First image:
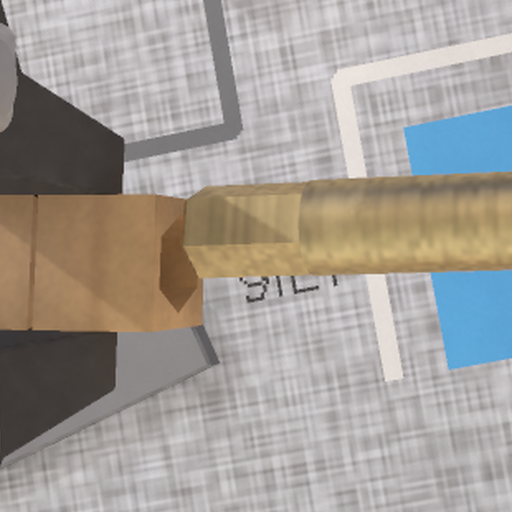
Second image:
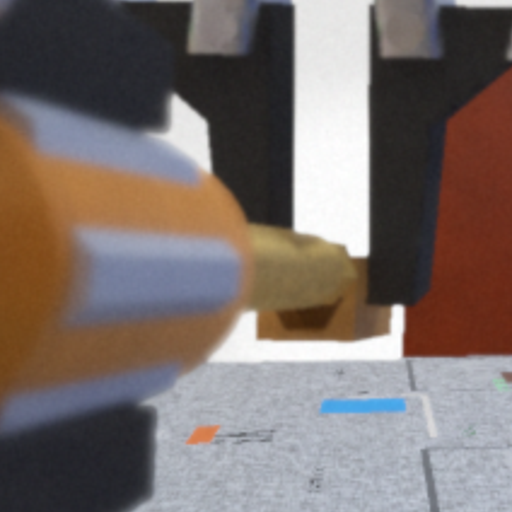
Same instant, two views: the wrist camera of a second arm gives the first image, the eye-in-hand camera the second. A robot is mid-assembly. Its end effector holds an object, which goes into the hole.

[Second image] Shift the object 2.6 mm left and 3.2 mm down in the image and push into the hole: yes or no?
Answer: No. Swing the object's tail end 2 degrees left, pivoting on its tip. Twist it 11 degrees counterclockwise, as seen from its tail end. Then make that move, and push it straight in.
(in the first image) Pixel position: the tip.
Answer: (197, 231)
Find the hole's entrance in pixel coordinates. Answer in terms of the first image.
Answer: (179, 263)
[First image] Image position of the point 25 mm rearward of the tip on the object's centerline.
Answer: (496, 221)
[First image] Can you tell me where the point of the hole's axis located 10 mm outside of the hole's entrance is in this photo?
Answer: (291, 263)
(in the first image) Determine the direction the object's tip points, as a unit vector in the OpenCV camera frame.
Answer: [-0.99, 0.04, 0.15]
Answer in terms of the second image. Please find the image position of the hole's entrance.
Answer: (305, 298)
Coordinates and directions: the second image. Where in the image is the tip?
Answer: (323, 269)
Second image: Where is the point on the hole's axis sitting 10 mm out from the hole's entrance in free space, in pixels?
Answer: (282, 299)
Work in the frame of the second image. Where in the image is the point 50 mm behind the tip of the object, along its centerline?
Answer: (197, 268)
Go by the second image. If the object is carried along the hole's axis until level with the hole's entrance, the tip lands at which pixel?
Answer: (329, 270)
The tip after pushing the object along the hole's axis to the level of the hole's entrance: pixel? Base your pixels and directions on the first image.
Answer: (164, 231)
